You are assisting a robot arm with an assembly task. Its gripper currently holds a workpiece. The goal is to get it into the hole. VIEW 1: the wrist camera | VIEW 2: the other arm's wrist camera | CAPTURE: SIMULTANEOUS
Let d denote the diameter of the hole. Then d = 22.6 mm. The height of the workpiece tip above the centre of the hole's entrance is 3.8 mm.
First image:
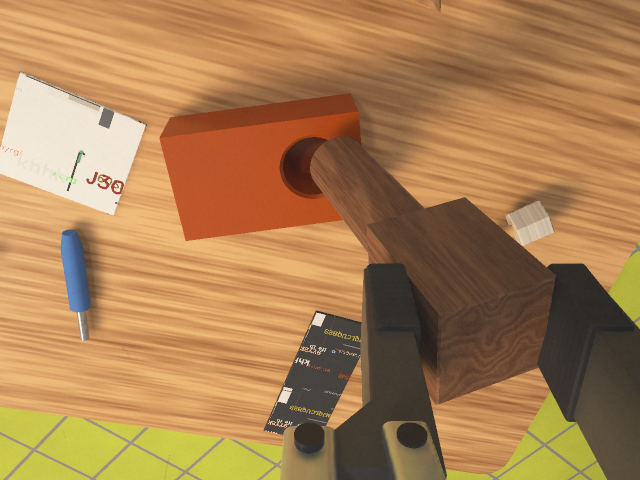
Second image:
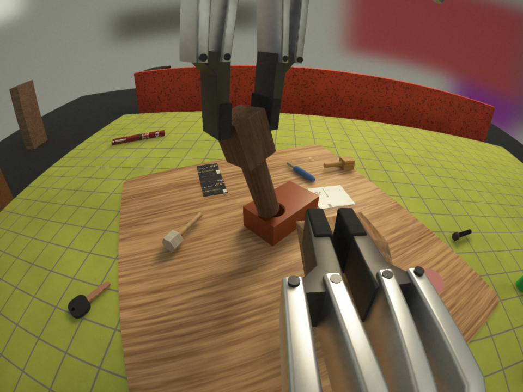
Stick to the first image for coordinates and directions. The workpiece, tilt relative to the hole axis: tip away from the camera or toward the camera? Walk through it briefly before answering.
Tip at (335, 161)
50 mm back along its center line: (397, 232)
If it were straight, that would be at (352, 226)
The difference has a component of 19.1 px away from the camera
At about 3.07 px/mm, that's 19.1 / 3.07 = 6.2 mm
Its rear end leans asin(6.2 / 50) = 7° that way, so its tip points toward the camera
Final answer: toward

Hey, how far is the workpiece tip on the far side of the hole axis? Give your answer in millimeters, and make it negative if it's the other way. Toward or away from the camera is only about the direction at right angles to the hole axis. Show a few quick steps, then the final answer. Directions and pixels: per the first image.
The first image: tip at (335, 161), hole at (313, 167)
The second image: tip at (269, 210), hole at (272, 209)
Let g be the gap along the axis, d the offset away from the first image's camera, and s the offset to the right in the first image
s ≈ 8.2 mm
In the first image it looks -0.9 mm out along the axis: 0.37 g + 0.93 d - 0.05 s = -0.9
In the second image it looks -1.8 mm out along the axis: 0.79 g + 0.37 d - 0.49 s = -1.8
Solving: g = 3.8 mm, d = -2.0 mm
Final answer: -2.0

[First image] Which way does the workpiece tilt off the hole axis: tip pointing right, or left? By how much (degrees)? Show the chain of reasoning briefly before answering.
Tip at (335, 161)
50 mm back along its center line: (397, 232)
If it were straight, that would be at (352, 226)
The difference has a component of 44.4 px right
At about 3.51 px/mm, that's 44.4 / 3.51 = 12.6 mm
Its rear end leans asin(12.6 / 50) = 15° that way, so its tip points left
Final answer: left, 15°

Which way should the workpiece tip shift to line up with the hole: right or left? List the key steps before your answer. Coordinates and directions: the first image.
Tip at (335, 161), hole at (313, 167)
Gap along the axis ≈ 3.8 mm
Pushed straight in, it lands at (334, 157)
Its miss has a component of 22.5 px right
Scale that way ≈ 2.75 px/mm
Offset = 22.5 / 2.75 = 8.2 mm
Final answer: left
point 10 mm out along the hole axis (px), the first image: (315, 178)
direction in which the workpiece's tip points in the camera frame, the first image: [-0.33, -0.51, 0.79]
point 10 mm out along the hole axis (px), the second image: (273, 200)
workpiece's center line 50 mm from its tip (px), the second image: (254, 168)
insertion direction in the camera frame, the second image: [-0.01, 0.82, 0.57]
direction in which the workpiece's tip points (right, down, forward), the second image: [0.25, 0.73, 0.64]
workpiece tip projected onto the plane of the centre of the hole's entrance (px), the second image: (268, 214)

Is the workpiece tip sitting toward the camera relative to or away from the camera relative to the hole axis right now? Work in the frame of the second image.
toward

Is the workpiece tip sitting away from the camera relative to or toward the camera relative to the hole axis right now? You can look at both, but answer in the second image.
toward
